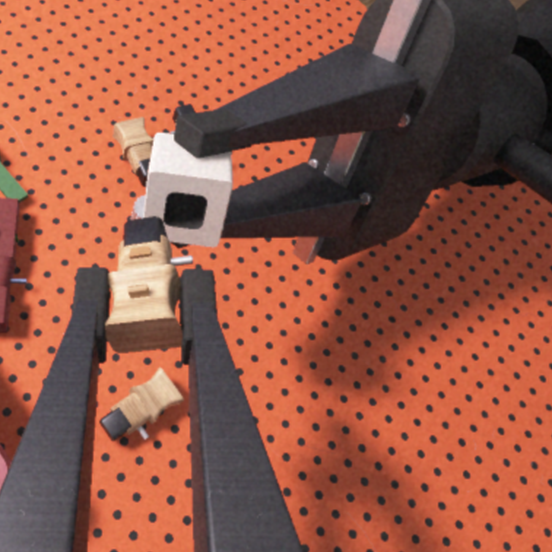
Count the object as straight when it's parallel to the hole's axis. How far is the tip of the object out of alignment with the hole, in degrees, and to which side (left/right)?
5 degrees, left

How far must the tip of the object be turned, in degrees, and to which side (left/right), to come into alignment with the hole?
5 degrees, right

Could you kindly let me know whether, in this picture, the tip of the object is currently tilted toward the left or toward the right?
The tip is tilted toward the left.

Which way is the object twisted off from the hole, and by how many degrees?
Counterclockwise, 18°

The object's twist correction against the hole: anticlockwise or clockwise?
The twist correction is clockwise.

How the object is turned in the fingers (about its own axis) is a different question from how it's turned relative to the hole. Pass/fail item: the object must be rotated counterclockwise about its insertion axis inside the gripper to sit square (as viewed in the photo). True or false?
False

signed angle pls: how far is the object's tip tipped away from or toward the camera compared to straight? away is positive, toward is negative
-9°

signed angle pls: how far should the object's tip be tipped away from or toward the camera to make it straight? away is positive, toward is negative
+9°

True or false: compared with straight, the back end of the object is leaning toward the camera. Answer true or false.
false

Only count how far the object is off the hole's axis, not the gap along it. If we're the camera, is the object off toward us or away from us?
away from us

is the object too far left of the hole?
yes

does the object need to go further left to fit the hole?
no
